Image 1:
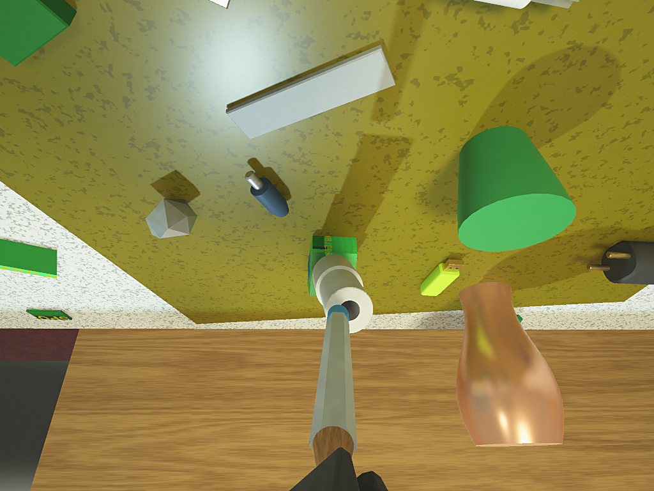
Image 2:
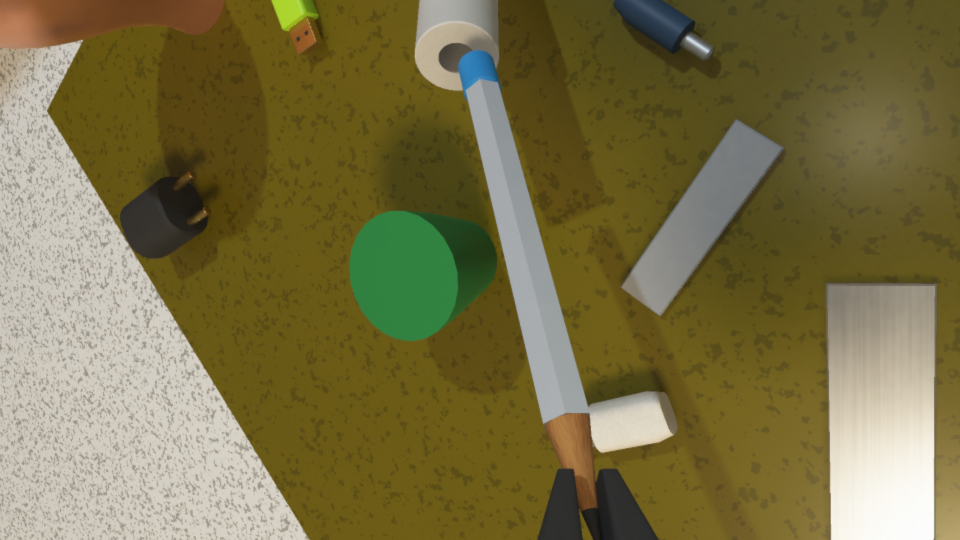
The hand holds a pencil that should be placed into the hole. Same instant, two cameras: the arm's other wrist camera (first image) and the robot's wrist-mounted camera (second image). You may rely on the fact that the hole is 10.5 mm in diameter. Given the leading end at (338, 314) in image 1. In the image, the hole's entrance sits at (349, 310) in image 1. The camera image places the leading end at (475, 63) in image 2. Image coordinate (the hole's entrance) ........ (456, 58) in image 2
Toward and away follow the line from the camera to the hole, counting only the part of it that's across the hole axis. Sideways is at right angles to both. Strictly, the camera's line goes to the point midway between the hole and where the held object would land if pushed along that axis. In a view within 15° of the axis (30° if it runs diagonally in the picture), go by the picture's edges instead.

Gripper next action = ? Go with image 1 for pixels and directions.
Swing the pencil's rear end 5° right and 8° away from the camera, pivoting on its leading end. Shift the pencil 0.0058 m right and 0.0032 m away from the camera. Then push it straight in.
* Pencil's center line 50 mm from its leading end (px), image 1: (336, 351)
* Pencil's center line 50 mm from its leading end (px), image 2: (510, 198)
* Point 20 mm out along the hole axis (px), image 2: (455, 106)
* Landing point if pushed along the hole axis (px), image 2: (475, 47)
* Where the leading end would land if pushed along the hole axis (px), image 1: (336, 309)
